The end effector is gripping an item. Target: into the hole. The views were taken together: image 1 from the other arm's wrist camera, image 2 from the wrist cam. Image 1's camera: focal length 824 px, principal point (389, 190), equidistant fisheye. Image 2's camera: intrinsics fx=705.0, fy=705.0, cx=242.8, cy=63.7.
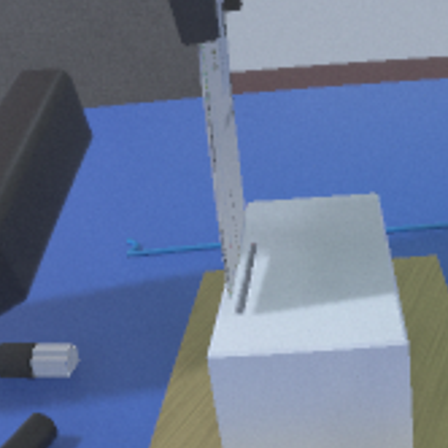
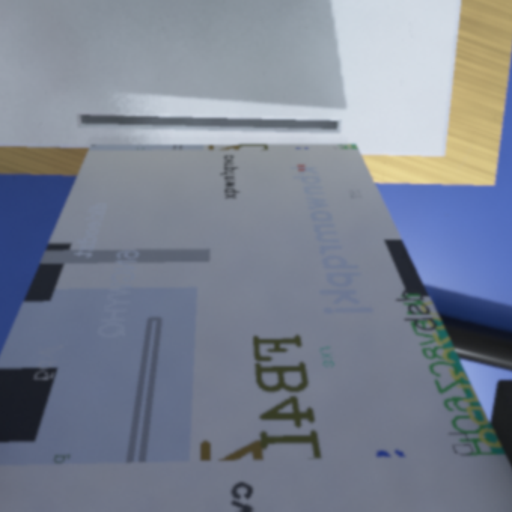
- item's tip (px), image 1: (238, 257)
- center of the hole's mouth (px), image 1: (247, 274)
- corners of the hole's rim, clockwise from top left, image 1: (251, 243), (257, 243), (243, 312), (236, 313)
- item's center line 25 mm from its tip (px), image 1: (228, 182)
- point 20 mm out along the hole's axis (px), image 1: (240, 215)
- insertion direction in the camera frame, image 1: [0.05, 0.95, 0.31]
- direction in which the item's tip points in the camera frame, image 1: [0.04, 0.93, 0.37]
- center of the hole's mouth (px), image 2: (208, 123)
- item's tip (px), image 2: (224, 145)
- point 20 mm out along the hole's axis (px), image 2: (200, 162)
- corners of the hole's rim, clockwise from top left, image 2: (81, 115), (337, 121), (336, 130), (81, 124)
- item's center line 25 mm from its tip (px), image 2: (225, 204)
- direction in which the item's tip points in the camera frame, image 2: [-0.04, -0.29, 0.96]
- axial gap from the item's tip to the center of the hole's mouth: 7.7 mm
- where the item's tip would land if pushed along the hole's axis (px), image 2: (226, 131)
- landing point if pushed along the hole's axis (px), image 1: (240, 280)

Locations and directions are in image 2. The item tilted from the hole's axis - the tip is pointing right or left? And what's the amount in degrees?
3 degrees left

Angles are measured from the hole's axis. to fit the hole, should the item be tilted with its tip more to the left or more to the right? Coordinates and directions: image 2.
right

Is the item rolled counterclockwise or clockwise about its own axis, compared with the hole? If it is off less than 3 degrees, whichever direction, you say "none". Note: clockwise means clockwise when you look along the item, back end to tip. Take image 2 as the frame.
none

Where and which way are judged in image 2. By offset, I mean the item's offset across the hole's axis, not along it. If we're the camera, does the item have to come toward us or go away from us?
toward us

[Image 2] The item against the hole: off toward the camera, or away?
away

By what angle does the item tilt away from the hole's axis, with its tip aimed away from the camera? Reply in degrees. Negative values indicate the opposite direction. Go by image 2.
1

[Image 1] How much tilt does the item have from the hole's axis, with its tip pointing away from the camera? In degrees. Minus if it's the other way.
4

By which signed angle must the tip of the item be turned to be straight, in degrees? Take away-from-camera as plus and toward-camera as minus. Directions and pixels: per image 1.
-4°
